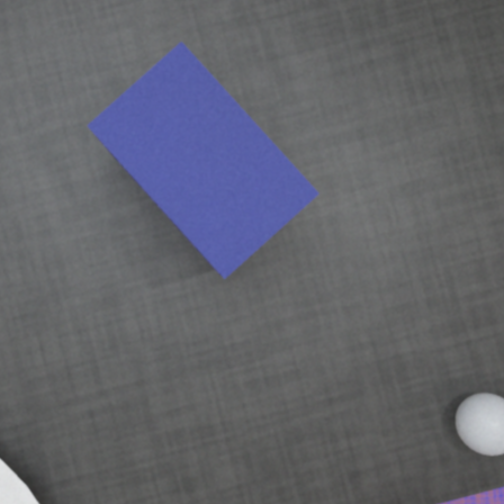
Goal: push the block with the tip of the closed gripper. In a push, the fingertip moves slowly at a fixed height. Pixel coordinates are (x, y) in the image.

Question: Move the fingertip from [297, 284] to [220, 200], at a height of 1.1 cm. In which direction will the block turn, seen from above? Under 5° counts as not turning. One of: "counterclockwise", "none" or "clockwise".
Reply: none
